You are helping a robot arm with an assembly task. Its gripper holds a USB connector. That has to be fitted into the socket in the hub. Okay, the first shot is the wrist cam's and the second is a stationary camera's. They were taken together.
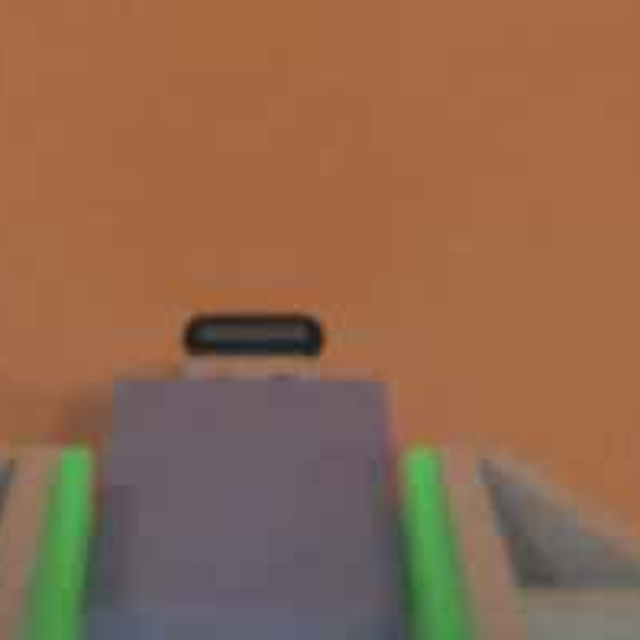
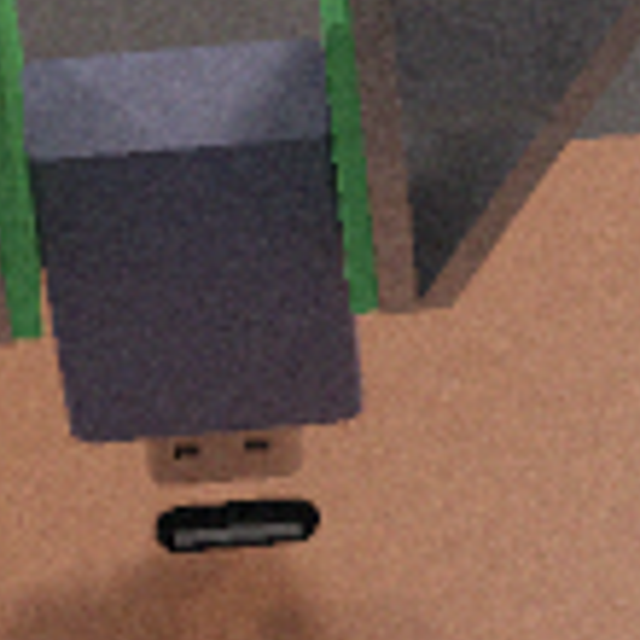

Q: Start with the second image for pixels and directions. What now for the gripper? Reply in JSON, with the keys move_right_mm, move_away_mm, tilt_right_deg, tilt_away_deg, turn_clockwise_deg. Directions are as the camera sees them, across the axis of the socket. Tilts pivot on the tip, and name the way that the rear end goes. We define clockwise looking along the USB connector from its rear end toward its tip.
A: {"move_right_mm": 0.1, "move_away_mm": 0.0, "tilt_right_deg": 0, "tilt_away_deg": 0, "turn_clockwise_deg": 0}
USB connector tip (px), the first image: (251, 376)
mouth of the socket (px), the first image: (253, 339)
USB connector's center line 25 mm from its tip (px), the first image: (247, 600)
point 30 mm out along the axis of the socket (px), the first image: (253, 596)
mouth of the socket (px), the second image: (236, 524)
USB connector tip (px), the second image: (226, 465)
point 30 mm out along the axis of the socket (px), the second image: (192, 184)
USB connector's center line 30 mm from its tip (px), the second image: (177, 116)
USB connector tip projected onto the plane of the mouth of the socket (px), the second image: (234, 524)
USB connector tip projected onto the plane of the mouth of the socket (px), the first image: (251, 338)
